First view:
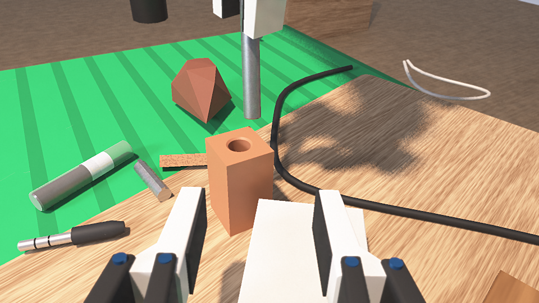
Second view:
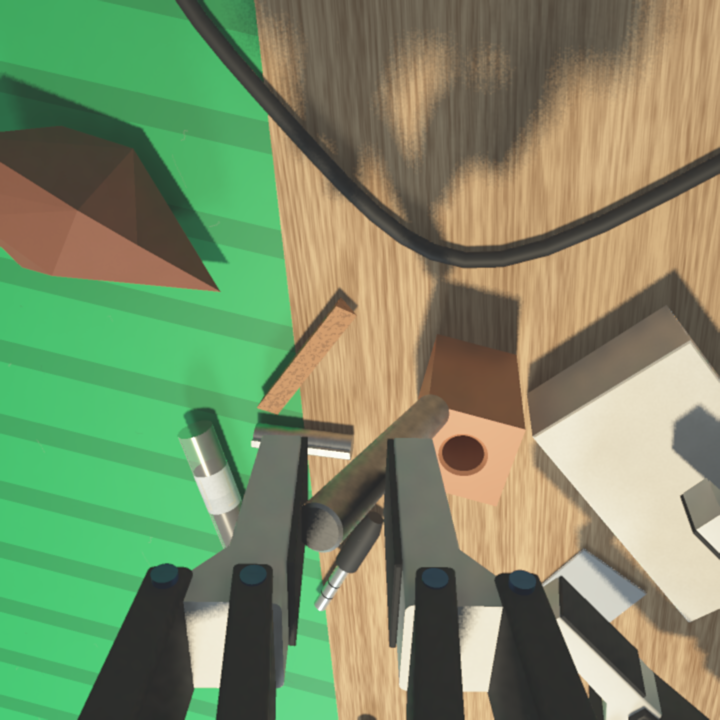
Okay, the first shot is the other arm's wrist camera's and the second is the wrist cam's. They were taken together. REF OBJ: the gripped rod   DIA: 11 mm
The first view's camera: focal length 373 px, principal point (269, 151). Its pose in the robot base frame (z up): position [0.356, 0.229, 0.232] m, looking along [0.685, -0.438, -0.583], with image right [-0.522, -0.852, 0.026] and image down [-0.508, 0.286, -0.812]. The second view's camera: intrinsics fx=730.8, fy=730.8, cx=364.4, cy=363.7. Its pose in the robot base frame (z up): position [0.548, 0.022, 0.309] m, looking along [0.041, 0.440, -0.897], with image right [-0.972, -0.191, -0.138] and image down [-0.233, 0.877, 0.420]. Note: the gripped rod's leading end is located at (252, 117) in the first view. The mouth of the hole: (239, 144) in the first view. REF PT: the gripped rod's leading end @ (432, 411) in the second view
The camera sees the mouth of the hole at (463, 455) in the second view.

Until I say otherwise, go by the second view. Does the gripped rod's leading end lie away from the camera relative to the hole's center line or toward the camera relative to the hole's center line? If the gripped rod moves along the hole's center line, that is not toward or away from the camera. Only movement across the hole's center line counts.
toward
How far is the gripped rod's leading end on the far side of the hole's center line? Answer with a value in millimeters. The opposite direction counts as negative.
-18.8
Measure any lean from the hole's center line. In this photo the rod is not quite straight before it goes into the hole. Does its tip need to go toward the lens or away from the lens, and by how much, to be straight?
Toward the lens, 10°
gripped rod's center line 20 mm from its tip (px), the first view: (251, 85)
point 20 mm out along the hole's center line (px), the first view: (238, 115)
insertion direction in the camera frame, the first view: [-0.03, 0.81, 0.58]
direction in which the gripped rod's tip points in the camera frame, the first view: [0.01, 0.95, 0.32]
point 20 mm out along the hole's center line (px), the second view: (461, 490)
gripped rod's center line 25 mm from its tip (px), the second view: (406, 437)
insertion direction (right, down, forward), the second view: [0.14, -0.42, 0.90]
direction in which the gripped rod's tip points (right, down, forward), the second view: [0.37, -0.23, 0.90]
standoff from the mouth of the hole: 6.6 mm
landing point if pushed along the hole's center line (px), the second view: (433, 401)
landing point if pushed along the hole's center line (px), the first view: (252, 126)
